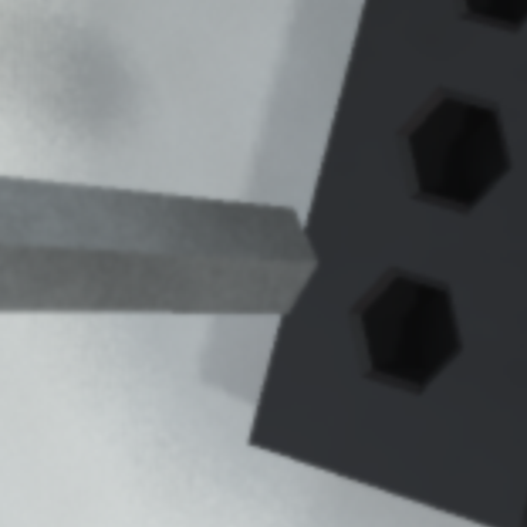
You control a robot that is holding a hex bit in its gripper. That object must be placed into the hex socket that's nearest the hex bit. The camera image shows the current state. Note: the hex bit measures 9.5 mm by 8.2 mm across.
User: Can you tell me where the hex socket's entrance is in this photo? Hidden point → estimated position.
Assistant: (404, 330)

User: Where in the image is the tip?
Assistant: (267, 259)

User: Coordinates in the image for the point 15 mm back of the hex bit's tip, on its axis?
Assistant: (154, 253)

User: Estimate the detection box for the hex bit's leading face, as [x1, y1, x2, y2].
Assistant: [223, 213, 311, 306]

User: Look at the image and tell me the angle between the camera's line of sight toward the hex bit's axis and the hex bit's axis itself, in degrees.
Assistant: 31°

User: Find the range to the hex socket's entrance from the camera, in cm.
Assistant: 18.0 cm

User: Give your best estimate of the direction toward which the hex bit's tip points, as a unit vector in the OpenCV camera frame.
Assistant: [0.28, 0.02, 0.96]

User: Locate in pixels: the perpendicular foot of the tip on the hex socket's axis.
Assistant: (253, 326)

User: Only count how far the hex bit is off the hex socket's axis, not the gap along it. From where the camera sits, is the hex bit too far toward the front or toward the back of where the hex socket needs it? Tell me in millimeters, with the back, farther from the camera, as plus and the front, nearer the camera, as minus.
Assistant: -0.9 mm

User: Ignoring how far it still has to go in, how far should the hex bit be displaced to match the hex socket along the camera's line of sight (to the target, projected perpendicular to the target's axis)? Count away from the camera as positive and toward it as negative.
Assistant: +0.9 mm

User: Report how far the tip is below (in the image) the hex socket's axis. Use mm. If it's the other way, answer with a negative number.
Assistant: -5.3

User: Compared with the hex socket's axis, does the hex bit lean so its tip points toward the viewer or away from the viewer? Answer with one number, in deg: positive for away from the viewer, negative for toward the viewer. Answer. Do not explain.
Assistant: 1

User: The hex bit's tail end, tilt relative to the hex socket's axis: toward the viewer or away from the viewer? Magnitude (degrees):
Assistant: toward, 1°

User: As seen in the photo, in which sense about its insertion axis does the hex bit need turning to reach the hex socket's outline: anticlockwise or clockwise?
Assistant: clockwise

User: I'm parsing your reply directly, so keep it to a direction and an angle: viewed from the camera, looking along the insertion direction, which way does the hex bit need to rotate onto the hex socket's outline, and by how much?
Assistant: clockwise 12°
